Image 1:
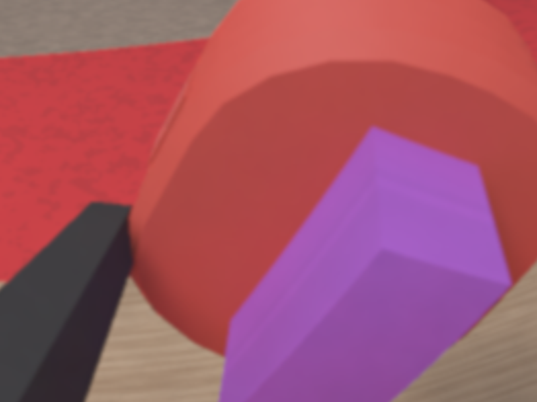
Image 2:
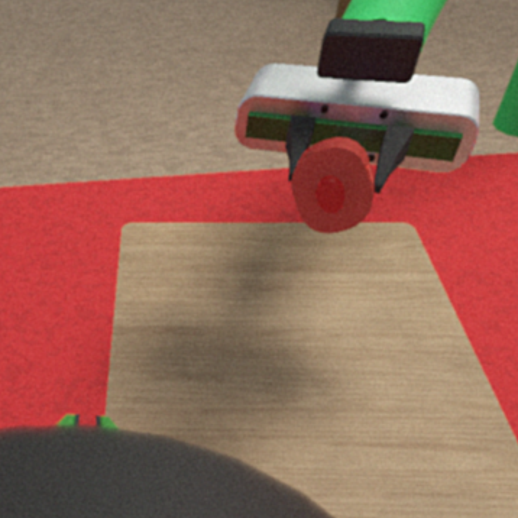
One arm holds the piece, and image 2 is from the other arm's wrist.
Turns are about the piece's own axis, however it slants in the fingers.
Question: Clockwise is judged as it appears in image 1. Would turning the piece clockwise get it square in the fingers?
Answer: No

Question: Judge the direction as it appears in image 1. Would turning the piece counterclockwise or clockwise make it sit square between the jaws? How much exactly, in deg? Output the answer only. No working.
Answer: 28 deg counterclockwise

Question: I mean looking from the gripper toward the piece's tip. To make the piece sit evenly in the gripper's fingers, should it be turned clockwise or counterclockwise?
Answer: Counterclockwise

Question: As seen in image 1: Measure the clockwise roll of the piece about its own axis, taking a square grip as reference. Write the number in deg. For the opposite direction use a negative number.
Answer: 28
